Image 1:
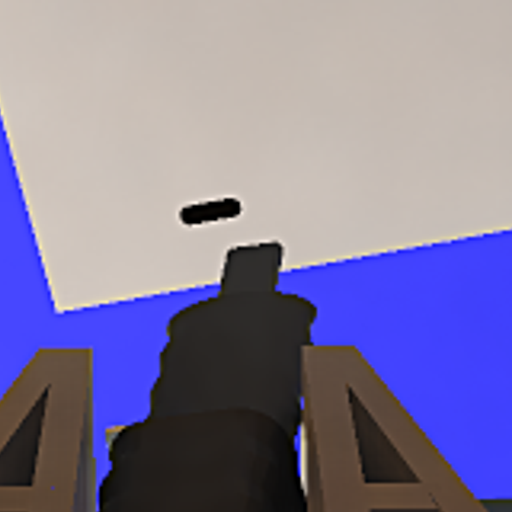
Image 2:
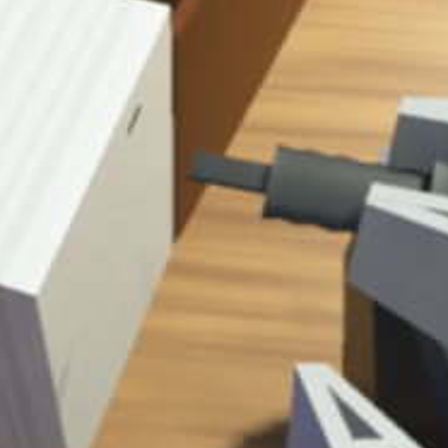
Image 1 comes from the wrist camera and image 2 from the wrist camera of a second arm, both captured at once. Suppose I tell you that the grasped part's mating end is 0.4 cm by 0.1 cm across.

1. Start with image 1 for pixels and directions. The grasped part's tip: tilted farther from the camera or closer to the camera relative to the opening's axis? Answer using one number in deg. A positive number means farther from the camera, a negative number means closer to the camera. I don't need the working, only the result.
-1

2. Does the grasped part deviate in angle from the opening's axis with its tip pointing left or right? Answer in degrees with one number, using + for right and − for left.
+5

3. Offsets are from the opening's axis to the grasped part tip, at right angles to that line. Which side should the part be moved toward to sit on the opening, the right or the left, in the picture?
left

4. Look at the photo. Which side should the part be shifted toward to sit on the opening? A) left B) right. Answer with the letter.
A

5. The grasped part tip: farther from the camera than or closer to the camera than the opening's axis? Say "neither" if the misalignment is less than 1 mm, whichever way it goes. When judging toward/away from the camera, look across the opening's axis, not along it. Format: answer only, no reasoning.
closer

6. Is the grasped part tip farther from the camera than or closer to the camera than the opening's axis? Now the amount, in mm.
1.4 mm closer

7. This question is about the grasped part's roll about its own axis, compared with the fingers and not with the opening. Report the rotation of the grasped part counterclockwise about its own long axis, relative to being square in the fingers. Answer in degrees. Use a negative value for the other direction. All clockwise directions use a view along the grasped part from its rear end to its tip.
+13
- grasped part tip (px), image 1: (255, 250)
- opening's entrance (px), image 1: (210, 211)
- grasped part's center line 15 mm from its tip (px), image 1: (231, 369)
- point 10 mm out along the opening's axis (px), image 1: (206, 278)
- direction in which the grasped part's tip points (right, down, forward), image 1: [0.13, -0.37, 0.92]
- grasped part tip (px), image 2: (191, 165)
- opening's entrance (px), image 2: (133, 120)
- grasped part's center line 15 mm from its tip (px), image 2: (320, 189)
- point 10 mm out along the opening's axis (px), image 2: (215, 142)
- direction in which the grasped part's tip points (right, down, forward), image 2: [-0.96, -0.18, 0.22]
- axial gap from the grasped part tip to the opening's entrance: 8.3 mm
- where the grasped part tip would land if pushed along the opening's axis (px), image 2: (123, 146)
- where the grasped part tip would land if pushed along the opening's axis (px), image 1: (255, 196)

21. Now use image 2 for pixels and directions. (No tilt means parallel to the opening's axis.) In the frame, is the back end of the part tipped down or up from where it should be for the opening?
up

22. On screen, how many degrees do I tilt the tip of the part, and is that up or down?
5°, up
